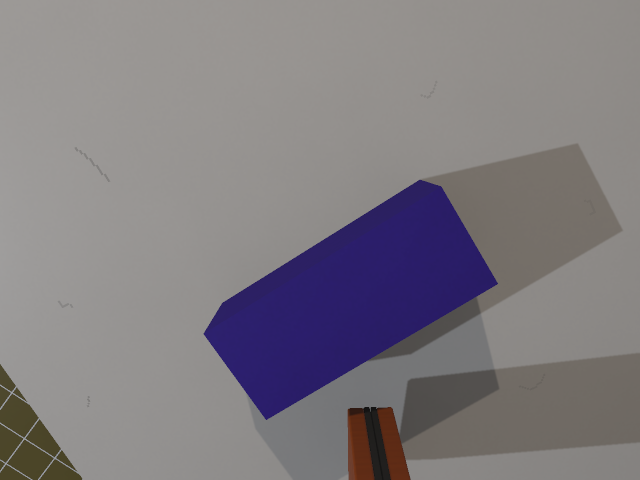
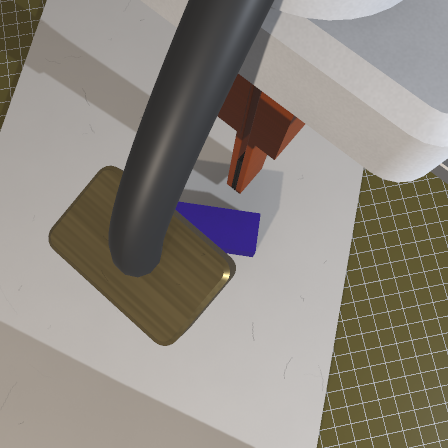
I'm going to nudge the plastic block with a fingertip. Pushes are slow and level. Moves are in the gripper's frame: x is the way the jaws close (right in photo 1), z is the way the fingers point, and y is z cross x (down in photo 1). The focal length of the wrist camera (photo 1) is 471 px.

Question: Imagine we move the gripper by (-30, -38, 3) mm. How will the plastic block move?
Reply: It slides, and turns clockwise by about 55° (seen from above).
